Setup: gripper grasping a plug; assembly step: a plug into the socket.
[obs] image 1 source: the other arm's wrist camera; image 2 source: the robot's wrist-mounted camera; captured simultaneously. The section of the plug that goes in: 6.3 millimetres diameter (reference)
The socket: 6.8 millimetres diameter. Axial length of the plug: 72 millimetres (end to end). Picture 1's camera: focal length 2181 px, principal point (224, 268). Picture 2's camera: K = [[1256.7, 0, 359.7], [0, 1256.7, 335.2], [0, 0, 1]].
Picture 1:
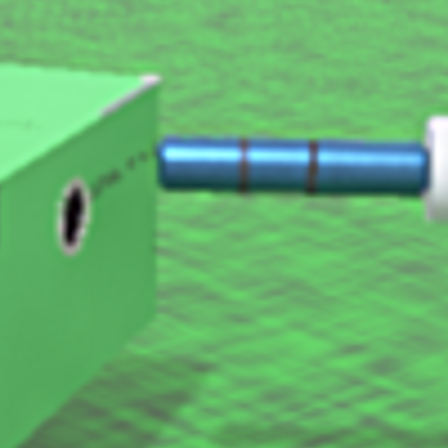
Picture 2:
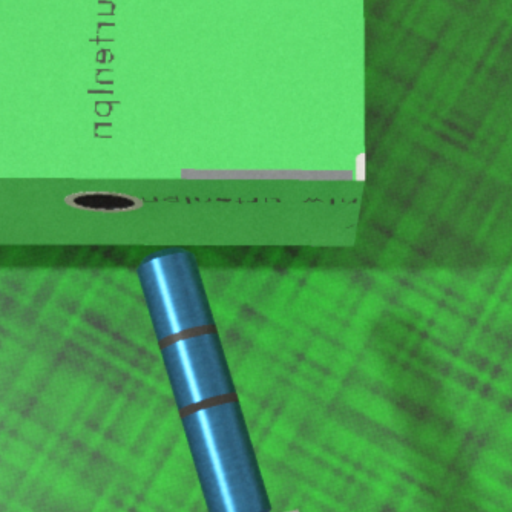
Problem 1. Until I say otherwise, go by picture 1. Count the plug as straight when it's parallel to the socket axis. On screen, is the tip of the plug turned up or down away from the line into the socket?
down
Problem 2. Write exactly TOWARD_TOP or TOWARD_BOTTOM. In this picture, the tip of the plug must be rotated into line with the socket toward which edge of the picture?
TOWARD_TOP
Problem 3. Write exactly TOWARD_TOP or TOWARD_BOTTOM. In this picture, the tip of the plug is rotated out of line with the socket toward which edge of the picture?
TOWARD_BOTTOM
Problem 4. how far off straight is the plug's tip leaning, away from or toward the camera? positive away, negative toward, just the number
-16.7°
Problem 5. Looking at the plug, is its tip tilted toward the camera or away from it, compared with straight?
toward
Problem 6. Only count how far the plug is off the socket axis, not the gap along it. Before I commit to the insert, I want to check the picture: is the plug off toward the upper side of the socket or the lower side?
It's off toward the upper side in the picture.
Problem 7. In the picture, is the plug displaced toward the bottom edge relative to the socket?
No
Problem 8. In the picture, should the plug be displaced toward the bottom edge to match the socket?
Yes
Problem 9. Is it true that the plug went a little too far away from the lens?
Yes
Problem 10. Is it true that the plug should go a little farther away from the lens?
No
